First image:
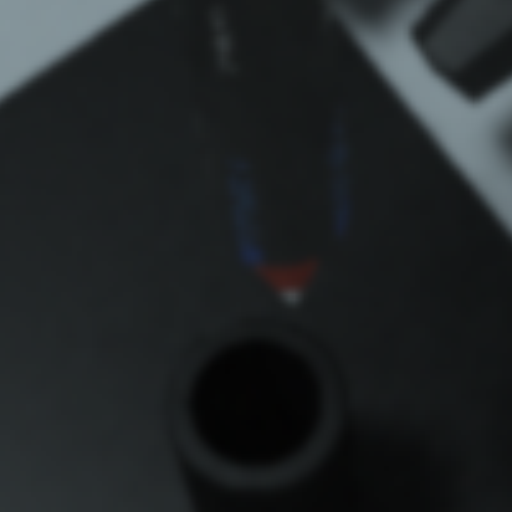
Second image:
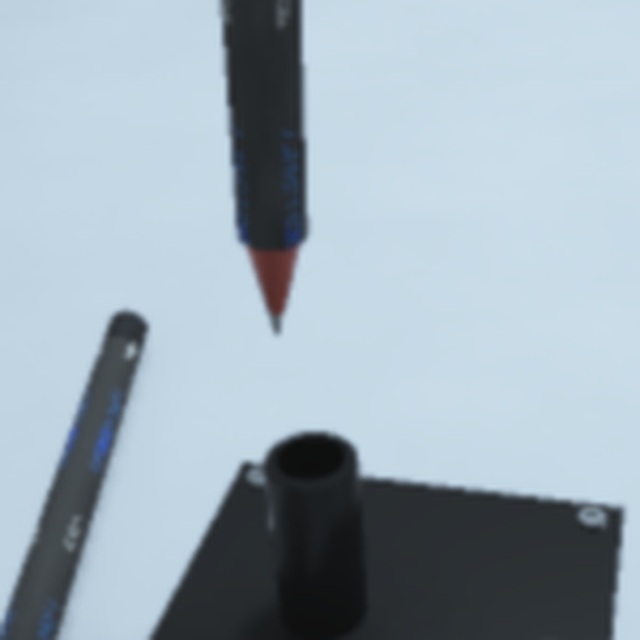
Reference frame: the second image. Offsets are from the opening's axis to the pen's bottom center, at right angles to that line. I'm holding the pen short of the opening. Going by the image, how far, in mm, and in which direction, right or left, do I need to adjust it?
2.9 mm, right
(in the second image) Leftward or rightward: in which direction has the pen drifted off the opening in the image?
Leftward
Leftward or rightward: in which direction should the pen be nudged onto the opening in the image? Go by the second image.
Rightward
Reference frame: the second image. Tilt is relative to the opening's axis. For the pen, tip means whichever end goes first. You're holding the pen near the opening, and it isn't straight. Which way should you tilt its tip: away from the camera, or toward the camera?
toward
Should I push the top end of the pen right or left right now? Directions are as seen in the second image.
Left
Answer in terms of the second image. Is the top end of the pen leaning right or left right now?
Right
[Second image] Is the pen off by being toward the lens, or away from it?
Toward the lens, 2.8 mm.
